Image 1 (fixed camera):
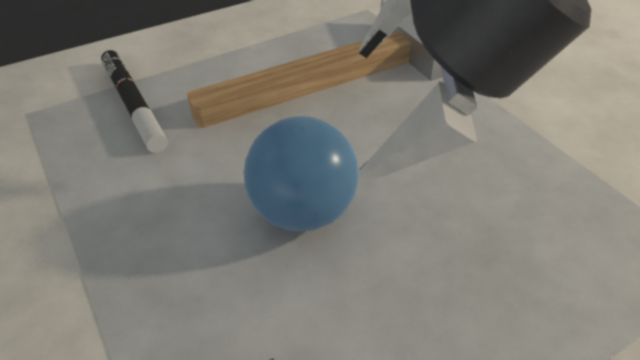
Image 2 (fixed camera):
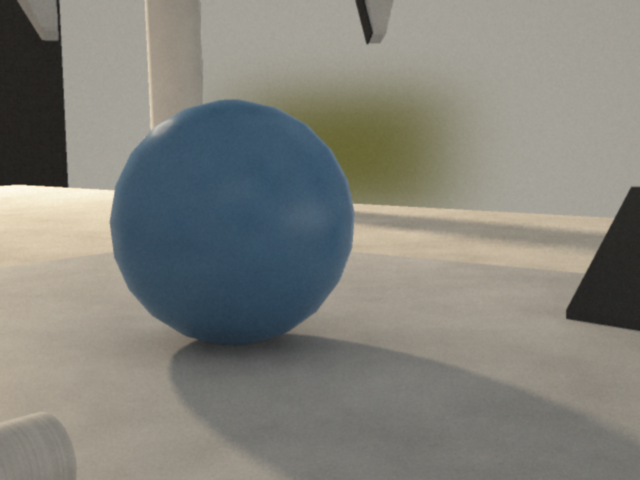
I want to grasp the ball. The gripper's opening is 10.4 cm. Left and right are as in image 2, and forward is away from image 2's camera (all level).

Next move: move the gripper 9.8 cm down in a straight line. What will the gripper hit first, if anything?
The table
